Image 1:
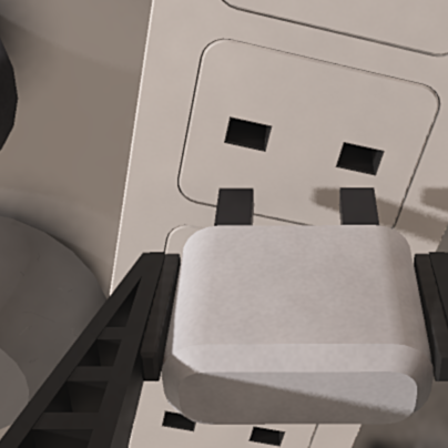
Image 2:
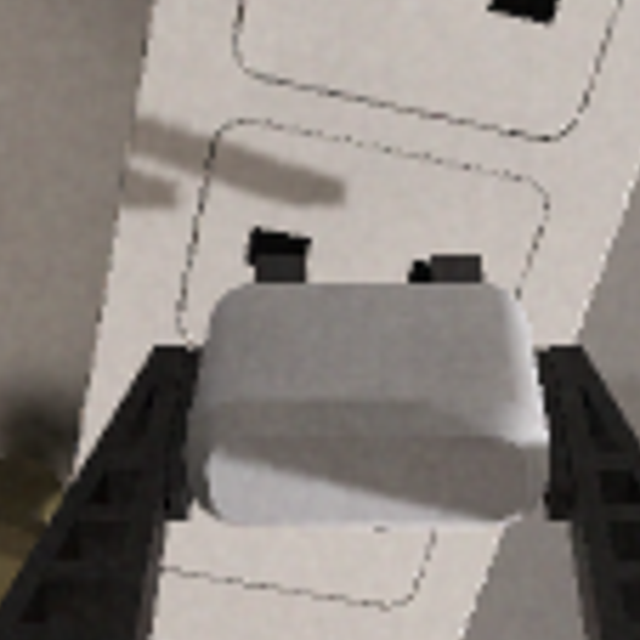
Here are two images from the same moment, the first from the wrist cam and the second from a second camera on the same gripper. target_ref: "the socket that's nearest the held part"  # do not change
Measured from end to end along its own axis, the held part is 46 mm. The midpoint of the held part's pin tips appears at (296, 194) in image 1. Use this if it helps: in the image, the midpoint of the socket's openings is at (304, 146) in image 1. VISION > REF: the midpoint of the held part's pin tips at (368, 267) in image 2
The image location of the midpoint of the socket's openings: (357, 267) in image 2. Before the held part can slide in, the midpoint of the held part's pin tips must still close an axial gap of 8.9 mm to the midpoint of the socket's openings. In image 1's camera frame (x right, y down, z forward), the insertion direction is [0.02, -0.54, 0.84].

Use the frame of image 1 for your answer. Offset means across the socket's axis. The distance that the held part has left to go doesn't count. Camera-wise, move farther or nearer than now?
Nearer
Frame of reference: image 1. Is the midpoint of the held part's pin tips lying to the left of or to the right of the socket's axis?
Left
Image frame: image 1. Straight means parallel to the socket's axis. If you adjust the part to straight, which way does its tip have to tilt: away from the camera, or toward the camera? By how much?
Away from the camera, 3 degrees
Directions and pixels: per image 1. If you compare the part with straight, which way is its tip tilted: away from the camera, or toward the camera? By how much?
Toward the camera, 3 degrees
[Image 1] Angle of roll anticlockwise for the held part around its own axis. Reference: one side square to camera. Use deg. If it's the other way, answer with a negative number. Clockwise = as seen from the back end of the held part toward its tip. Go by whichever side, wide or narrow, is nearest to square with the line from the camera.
0
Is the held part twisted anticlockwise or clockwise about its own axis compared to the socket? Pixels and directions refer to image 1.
Anticlockwise
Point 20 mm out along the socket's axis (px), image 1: (303, 205)
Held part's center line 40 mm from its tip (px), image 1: (297, 362)
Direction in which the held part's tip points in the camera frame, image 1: [0.00, -0.58, 0.81]
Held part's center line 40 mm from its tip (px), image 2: (367, 444)
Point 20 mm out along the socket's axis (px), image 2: (359, 349)
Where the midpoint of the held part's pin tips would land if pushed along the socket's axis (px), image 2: (367, 233)
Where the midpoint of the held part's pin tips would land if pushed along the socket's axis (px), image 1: (297, 169)
